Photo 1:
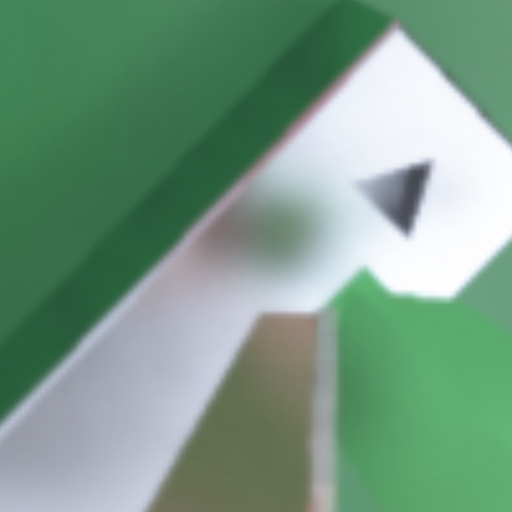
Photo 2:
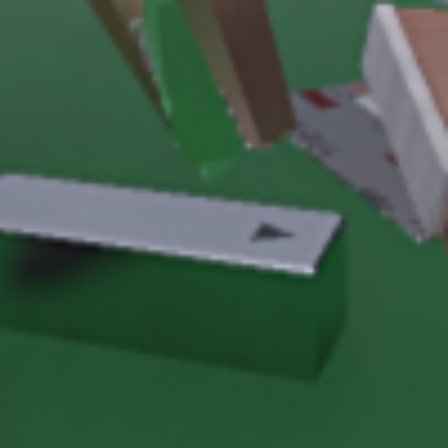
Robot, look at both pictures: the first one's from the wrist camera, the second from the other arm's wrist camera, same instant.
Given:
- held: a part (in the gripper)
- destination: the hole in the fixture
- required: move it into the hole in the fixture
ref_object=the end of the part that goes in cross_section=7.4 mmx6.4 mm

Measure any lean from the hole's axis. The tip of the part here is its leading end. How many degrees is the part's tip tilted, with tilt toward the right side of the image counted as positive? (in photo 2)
5.7°

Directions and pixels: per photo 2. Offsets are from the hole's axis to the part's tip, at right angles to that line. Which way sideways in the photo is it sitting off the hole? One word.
left

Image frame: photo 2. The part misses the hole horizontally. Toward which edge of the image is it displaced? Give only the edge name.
left

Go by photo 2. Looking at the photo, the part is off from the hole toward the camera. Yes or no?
No

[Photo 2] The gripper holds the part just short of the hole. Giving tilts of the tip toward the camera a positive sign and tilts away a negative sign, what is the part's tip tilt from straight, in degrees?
-18.9°

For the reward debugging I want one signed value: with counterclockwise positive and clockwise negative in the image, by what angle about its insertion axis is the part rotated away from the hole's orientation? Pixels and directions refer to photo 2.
30.4°

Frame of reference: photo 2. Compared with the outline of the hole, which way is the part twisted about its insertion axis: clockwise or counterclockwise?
It's twisted counterclockwise.

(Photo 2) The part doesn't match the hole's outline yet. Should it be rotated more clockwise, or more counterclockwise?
It should be rotated more clockwise.
